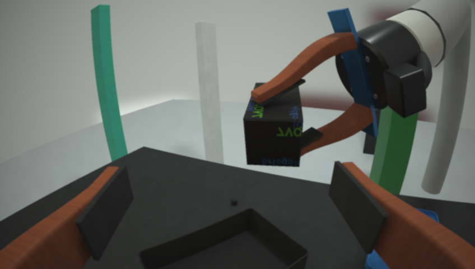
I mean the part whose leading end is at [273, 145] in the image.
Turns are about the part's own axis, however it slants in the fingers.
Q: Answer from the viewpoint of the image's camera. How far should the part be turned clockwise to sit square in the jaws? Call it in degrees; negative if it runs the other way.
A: -20.9

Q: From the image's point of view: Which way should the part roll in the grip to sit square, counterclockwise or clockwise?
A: Counterclockwise

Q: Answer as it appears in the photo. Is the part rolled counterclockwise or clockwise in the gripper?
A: Clockwise

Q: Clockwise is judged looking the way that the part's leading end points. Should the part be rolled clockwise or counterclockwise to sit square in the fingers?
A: Clockwise
